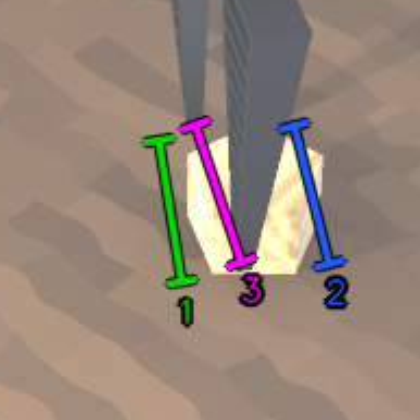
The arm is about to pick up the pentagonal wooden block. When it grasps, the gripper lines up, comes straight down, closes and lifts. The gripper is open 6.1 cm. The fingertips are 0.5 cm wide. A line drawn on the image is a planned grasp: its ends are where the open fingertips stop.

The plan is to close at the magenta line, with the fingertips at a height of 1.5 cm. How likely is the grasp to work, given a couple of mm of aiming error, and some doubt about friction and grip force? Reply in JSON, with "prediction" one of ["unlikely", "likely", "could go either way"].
{"prediction": "likely"}
